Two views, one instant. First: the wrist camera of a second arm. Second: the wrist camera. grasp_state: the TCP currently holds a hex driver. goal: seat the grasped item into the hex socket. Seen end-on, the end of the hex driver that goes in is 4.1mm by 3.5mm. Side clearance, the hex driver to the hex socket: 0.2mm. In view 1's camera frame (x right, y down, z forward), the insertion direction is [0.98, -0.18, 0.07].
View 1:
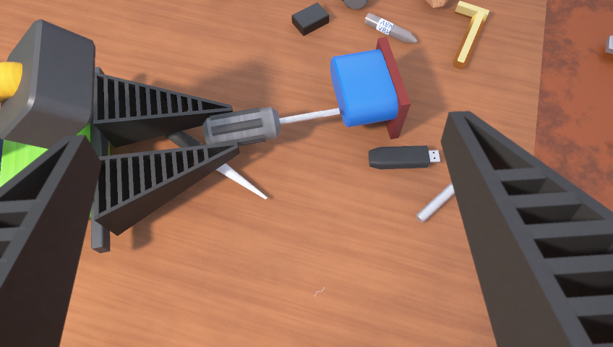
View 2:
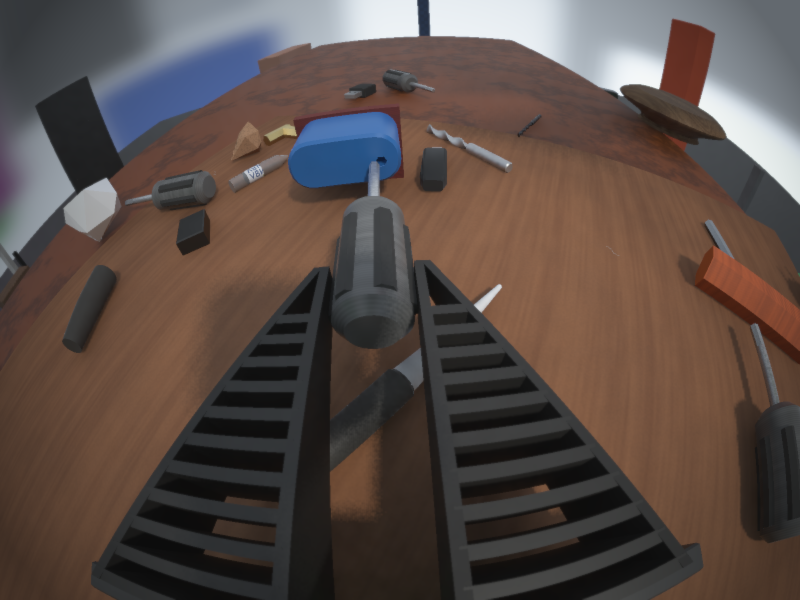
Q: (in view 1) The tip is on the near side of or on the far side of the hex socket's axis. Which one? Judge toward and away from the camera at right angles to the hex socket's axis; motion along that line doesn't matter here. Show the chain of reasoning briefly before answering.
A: View 1: tip at (339, 110), hex socket at (343, 114)
View 2: tip at (374, 165), hex socket at (381, 161)
Let g be the gap along the axis, d the offset away from view 1's camera, and s the offset downward in view 1
s ≈ -2.2 mm
In view 1 it looks 2.4 mm out along the axis: 0.98 g + 0.18 d = 2.4
In view 2 it looks 1.3 mm out along the axis: 0.43 g + 0.8 d + 0.41 s = 1.3
Solving: g = 2.2 mm, d = 1.6 mm
Answer: Far side
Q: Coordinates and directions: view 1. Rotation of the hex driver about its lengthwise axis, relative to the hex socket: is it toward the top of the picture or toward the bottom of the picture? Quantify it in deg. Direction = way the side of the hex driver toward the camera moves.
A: 2° down
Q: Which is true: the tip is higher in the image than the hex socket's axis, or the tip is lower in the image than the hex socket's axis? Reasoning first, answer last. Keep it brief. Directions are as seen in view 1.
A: Tip at (339, 110), hex socket at (343, 114)
Gap along the axis ≈ 2.1 mm
Pushed straight in, it lands at (342, 110)
Its miss has a component of 3.8 px toward the top of the picture
Scale that way ≈ 1.72 px/mm
Offset = 3.8 / 1.72 = 2.2 mm
Answer: Higher
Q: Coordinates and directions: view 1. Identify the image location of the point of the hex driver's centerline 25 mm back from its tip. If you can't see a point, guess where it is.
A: (297, 118)
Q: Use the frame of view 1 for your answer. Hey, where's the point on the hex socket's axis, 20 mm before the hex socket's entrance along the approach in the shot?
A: (310, 120)
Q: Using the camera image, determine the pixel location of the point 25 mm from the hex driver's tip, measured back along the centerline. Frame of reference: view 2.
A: (373, 198)
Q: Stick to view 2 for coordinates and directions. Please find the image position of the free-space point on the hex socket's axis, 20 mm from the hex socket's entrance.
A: (381, 186)
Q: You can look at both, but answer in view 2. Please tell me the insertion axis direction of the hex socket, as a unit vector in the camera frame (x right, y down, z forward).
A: [-0.05, -0.76, 0.65]
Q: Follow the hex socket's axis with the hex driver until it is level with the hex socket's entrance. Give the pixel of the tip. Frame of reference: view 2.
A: (374, 162)
